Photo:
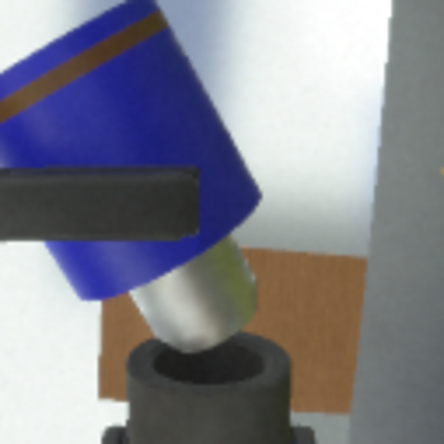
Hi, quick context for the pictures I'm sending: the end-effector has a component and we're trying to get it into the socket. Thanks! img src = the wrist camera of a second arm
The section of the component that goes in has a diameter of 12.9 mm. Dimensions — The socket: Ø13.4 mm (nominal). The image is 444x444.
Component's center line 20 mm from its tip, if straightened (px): (218, 151)
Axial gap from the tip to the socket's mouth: 5 mm
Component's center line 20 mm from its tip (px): (128, 174)
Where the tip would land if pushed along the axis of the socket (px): (216, 364)
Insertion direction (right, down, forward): [-0.01, 0.87, 0.49]
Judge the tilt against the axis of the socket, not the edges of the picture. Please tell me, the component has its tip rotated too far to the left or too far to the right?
Too far to the right.
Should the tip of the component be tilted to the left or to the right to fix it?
The tip should be tilted to the left.
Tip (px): (216, 326)
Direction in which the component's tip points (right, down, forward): [0.46, 0.76, 0.46]
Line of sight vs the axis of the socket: 66°
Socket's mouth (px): (209, 357)
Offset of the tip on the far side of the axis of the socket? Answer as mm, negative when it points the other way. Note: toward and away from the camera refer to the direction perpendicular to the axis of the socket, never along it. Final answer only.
-2
